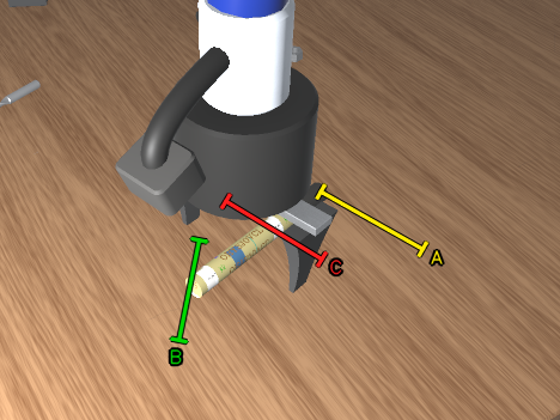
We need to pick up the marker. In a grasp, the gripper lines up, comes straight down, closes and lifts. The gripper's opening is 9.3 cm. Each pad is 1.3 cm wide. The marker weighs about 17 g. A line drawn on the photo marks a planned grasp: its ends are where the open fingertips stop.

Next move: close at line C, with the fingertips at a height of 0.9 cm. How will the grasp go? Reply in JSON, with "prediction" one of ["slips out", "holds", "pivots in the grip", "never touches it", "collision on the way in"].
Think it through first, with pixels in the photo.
Open fingertips: (225, 201) and (321, 259)
Way in: clear.
The fingers overlap it by 0.7 cm from their tips.
Width at the pads: 1.5 cm
Once gripped, the pads press on it about 5° from head-on.
Weight: about 17 g
Center of mass: (261, 236), 1.1 cm horizontally from the middle of where it's gripped
The pads can hold that.
Answer: {"prediction": "holds"}
